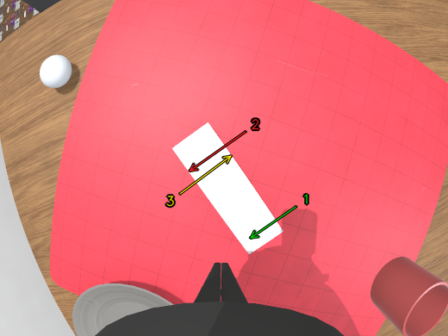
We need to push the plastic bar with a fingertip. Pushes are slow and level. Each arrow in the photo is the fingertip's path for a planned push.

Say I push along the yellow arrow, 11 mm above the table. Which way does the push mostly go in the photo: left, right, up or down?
right

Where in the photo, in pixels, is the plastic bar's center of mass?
[229, 189]

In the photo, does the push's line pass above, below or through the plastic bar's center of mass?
Above it

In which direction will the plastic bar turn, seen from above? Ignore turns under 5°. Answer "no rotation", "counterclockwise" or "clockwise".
clockwise
